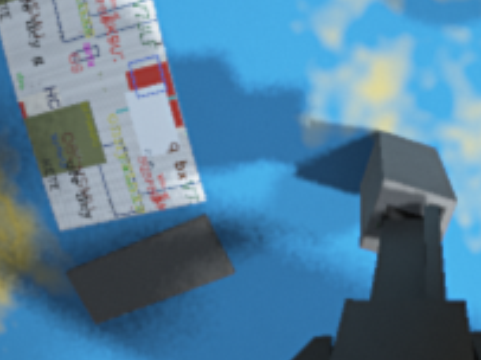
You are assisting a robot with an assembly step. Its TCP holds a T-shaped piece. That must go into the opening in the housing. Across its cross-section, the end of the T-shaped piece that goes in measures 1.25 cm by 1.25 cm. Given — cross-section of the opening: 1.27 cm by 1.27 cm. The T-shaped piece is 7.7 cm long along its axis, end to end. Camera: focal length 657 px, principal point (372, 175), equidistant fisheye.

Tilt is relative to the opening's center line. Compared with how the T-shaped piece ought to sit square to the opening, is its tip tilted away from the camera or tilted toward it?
Away from the camera
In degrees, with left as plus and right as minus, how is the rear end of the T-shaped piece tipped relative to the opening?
+4°
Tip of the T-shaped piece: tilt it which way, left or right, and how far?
4° to the left
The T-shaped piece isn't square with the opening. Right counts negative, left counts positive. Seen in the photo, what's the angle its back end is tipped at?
4°
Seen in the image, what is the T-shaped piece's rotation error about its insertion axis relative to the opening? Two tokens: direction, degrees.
anticlockwise 20
